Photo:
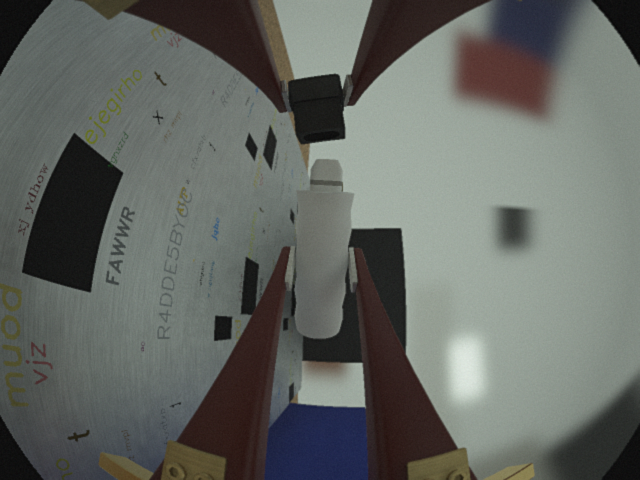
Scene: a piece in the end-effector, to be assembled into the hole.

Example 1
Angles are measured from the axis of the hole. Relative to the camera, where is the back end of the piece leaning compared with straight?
Away from the camera

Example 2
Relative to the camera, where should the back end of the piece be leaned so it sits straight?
Toward the camera

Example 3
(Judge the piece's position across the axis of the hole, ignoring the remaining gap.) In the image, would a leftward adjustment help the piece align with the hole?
Yes

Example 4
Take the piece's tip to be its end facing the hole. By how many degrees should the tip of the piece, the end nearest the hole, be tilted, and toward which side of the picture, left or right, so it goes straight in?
10° to the left

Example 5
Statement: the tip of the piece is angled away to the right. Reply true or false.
true
